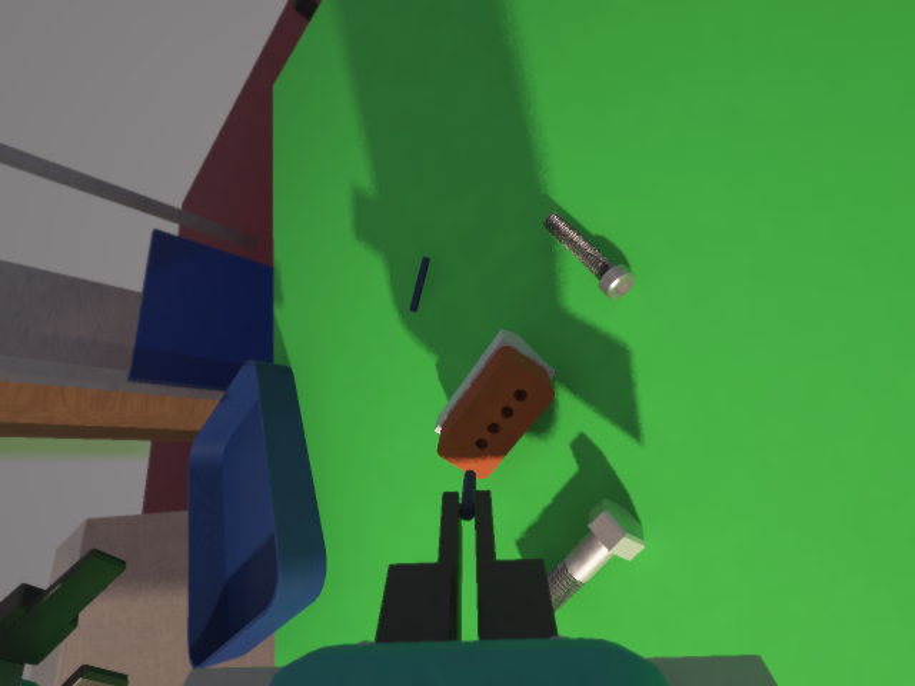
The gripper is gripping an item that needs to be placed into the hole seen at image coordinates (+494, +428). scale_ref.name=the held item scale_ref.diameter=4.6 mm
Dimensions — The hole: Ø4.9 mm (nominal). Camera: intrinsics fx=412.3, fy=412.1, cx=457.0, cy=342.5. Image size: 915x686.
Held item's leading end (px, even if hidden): (470, 475)
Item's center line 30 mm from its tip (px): (467, 510)
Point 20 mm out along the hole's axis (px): (495, 459)
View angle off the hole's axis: 31°
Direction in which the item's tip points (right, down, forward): [0.06, -0.04, 1.00]
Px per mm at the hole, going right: 2.6
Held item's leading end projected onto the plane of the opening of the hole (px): (471, 456)
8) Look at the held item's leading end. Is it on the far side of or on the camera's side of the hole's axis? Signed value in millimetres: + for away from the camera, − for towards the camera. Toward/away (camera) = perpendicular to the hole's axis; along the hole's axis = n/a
+13.1
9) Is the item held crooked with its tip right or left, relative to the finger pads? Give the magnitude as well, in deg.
Right, 1°
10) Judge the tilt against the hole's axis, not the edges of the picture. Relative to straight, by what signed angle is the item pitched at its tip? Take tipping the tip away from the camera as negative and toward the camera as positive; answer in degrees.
-17°
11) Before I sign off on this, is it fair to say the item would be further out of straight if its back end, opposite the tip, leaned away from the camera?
No
